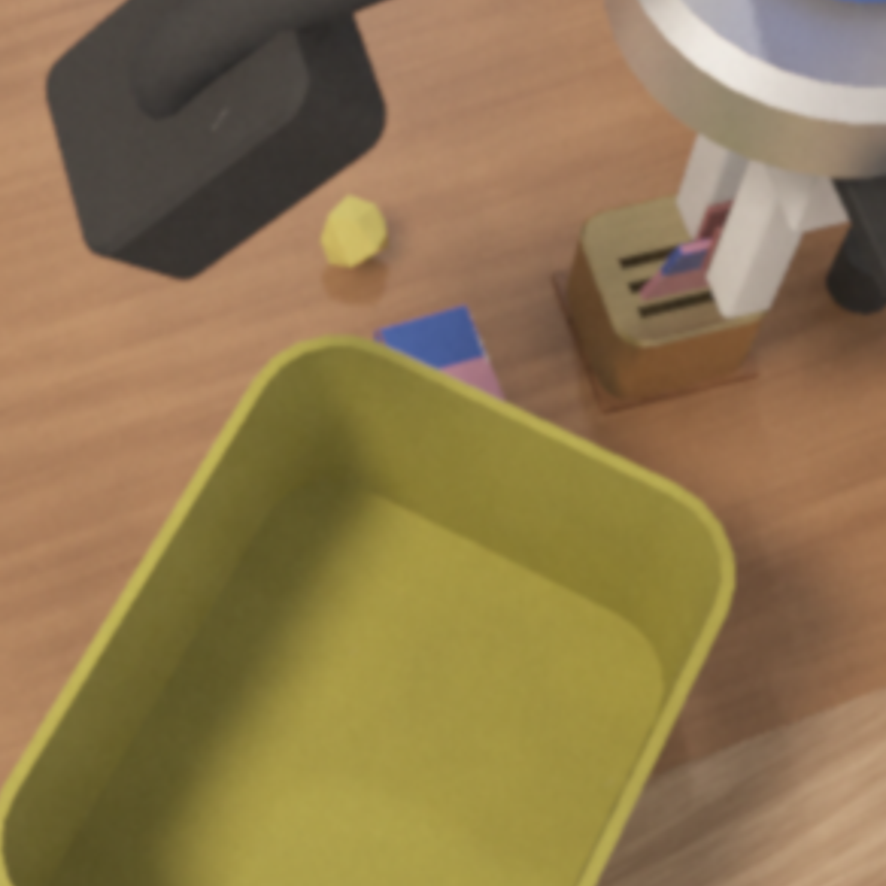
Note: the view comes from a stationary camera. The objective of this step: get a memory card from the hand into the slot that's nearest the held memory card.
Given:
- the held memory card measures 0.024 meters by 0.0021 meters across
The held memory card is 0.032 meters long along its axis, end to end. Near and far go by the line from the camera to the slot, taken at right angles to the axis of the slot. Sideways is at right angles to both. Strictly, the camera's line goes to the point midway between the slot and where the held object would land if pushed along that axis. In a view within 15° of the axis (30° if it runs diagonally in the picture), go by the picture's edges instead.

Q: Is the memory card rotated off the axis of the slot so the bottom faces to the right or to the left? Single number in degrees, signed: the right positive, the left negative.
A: -9
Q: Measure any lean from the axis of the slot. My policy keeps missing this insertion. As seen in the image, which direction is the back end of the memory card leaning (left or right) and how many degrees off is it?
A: Right, 9 degrees
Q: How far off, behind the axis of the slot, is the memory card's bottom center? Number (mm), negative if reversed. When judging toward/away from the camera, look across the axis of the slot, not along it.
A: -0.9
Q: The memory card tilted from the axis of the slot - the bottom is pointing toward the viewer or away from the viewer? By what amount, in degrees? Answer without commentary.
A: 7 degrees away
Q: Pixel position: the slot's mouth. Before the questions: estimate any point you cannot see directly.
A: (690, 300)
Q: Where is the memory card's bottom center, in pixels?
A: (690, 286)
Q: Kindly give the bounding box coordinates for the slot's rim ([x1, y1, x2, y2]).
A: [636, 282, 744, 318]
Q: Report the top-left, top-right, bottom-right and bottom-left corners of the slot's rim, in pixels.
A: (636, 307), (739, 282), (744, 294), (640, 318)
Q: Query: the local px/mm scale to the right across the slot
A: 4.4
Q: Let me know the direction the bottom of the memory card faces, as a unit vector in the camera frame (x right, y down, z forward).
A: [-0.08, 0.27, 0.96]
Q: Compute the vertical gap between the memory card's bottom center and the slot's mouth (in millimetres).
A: 7.6
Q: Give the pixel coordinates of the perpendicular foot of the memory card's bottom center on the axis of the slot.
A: (696, 284)
